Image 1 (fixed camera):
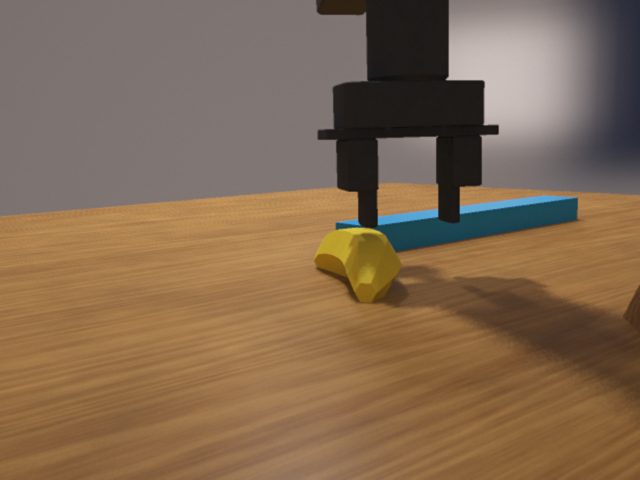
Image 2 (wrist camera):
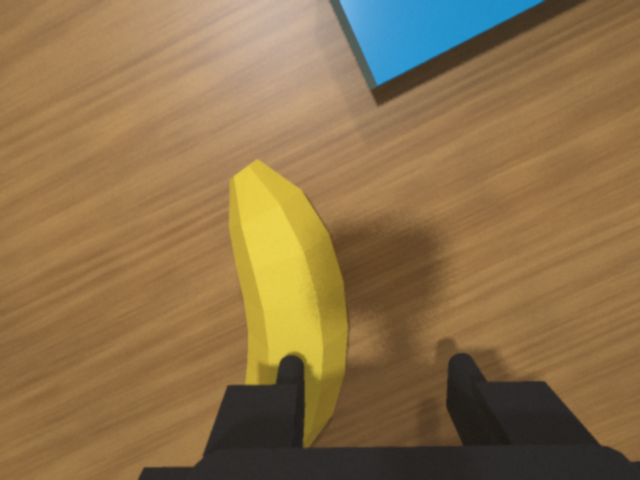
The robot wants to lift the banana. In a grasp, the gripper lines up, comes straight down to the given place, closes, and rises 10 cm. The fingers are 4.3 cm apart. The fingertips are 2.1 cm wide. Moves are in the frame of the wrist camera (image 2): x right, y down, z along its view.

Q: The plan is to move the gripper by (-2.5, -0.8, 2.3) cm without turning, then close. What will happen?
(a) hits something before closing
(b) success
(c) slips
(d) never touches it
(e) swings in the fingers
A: b
